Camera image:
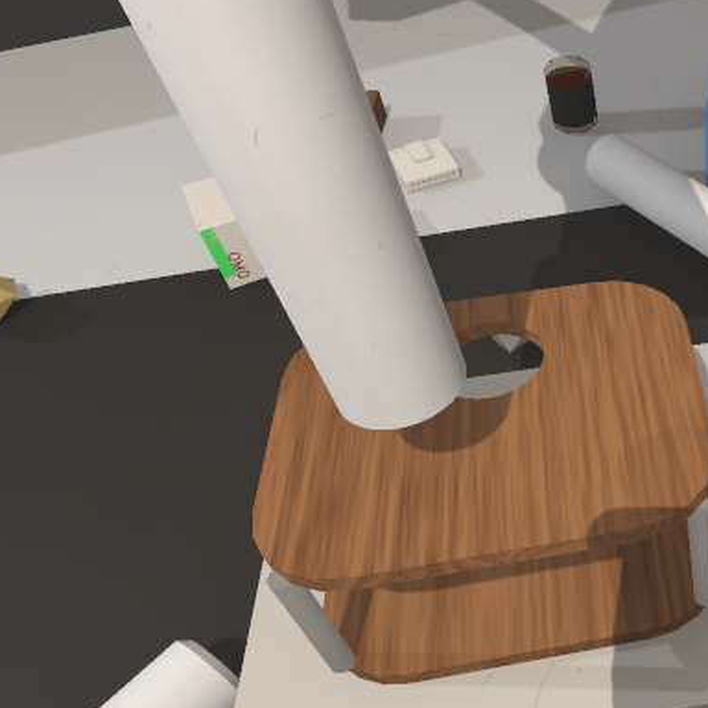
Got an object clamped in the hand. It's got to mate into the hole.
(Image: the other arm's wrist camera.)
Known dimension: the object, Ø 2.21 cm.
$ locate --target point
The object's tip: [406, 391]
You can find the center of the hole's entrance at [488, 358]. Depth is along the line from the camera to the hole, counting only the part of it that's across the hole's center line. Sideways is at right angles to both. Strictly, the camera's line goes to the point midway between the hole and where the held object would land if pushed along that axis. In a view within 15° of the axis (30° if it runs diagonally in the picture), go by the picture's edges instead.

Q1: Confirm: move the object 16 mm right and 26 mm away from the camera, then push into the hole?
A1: Yes. It's already straight, so go ahead.
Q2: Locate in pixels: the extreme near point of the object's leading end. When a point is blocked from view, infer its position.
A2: [415, 424]
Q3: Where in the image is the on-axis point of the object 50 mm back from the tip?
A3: [286, 125]
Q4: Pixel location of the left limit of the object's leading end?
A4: [353, 408]
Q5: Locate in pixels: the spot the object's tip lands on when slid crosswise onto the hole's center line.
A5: [464, 282]
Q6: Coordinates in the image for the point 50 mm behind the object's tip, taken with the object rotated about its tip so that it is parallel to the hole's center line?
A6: [297, 127]
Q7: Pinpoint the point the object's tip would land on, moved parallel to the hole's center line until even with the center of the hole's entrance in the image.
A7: [437, 467]
